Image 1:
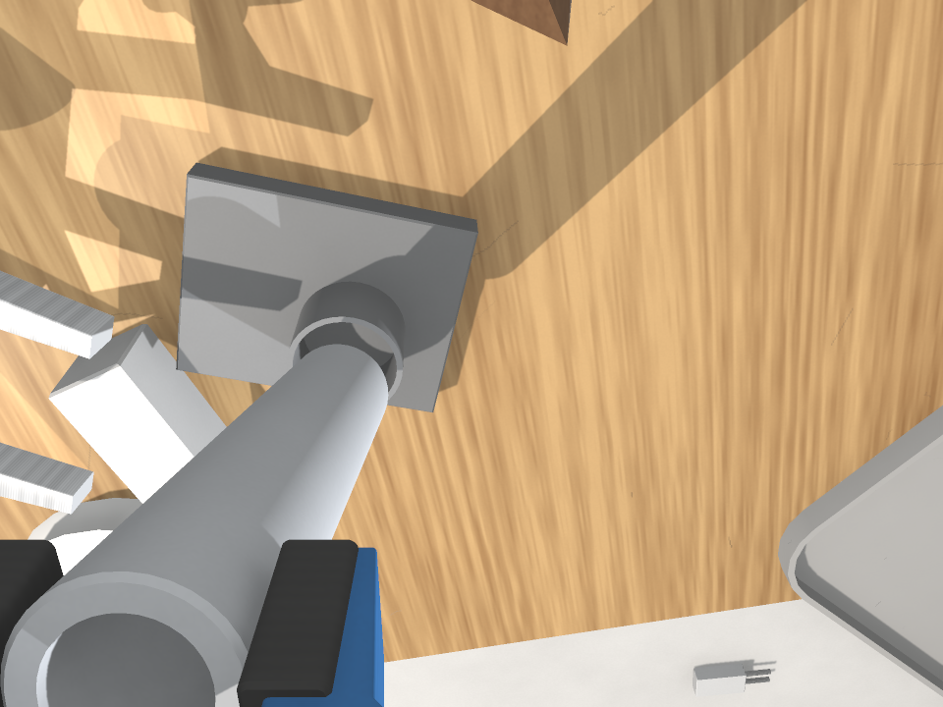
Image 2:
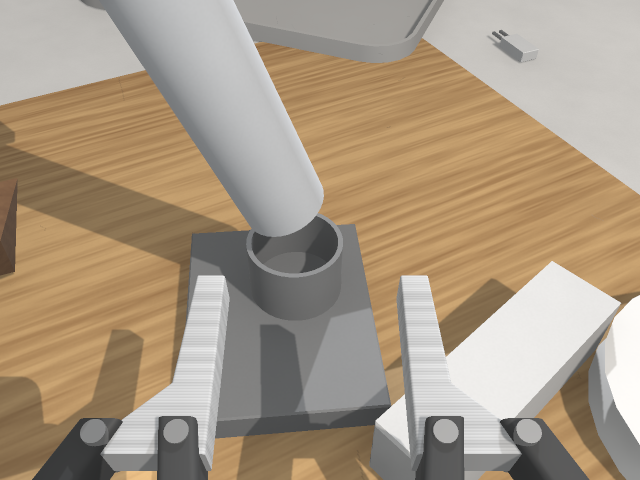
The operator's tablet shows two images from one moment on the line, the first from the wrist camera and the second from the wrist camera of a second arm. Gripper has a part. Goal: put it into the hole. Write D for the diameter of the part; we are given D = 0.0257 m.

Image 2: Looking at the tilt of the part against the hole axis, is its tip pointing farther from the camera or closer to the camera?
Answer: farther
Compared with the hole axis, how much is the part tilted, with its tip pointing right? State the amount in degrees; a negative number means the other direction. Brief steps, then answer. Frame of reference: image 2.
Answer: Tip at [284, 202]
50 mm back along its center line: [214, 79]
If it were straight, that would be at [278, 54]
The difference has a component of 64.5 px left
At about 4.0 px/mm, that's 64.5 / 4.0 = 16.1 mm
Its rear end leans asin(16.1 / 50) = 19° that way, so its tip points right
Final answer: 19
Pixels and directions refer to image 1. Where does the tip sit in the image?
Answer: [338, 393]
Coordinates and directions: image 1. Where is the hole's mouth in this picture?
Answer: [345, 367]
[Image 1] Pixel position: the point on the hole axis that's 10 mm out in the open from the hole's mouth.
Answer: [341, 387]
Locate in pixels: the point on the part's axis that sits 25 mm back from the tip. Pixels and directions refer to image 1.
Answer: [320, 418]
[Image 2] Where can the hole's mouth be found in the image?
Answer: [294, 241]
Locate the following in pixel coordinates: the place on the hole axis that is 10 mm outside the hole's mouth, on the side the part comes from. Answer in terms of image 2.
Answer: [294, 219]
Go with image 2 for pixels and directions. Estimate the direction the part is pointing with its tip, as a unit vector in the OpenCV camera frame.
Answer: [0.31, 0.57, 0.76]
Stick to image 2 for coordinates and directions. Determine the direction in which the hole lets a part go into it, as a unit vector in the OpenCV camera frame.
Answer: [-0.01, 0.71, 0.70]
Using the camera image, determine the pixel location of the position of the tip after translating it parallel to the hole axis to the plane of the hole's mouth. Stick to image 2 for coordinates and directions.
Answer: [285, 242]
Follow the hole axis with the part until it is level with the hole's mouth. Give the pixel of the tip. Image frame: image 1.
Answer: [345, 358]
